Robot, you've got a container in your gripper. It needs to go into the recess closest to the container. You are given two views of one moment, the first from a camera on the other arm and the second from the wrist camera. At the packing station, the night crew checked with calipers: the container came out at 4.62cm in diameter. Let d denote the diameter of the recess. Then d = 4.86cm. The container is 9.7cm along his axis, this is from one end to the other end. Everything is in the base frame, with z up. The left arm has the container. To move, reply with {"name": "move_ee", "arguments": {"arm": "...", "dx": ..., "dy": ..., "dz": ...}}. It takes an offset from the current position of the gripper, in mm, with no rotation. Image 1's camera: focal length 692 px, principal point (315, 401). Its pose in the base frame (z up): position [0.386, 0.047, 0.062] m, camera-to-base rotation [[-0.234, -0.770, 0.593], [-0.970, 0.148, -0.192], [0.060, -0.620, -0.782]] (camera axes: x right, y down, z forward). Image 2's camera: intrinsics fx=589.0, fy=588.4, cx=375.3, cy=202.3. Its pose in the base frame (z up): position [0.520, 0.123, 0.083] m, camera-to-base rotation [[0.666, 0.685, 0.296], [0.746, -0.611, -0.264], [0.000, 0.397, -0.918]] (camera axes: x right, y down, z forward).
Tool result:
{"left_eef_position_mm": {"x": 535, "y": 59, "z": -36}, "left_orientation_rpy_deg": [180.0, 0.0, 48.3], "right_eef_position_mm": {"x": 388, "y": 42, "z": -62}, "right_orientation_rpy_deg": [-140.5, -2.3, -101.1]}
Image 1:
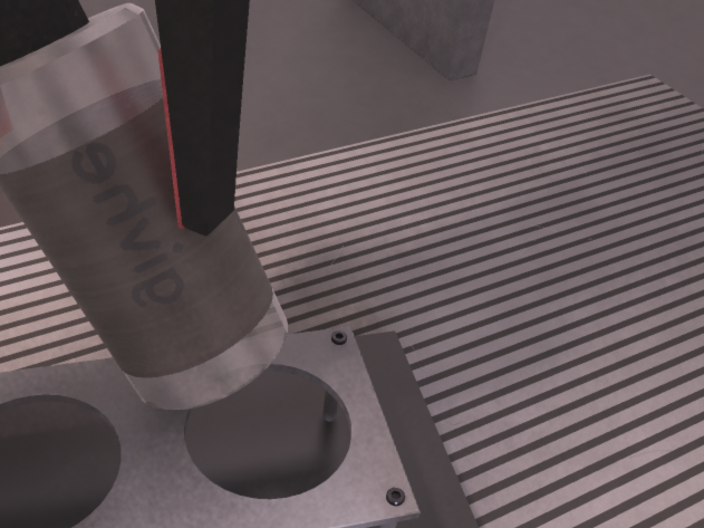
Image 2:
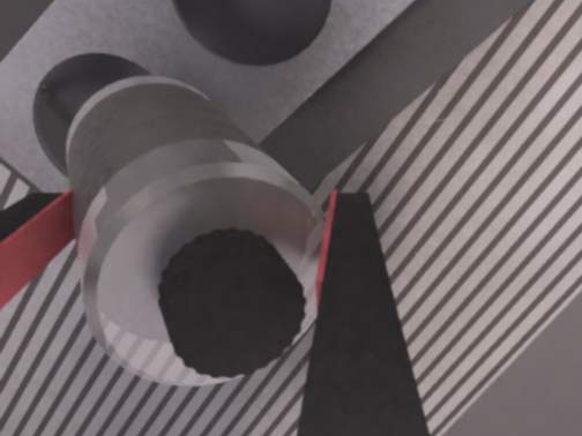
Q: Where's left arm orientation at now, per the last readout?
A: [180.0, 0.0, 48.3]

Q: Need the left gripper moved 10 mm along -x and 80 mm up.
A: {"name": "move_ee", "arguments": {"arm": "left", "dx": -10, "dy": 0, "dz": 80}}

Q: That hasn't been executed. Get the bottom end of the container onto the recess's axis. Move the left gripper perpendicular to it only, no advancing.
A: {"name": "move_ee", "arguments": {"arm": "left", "dx": -15, "dy": -13, "dz": 0}}
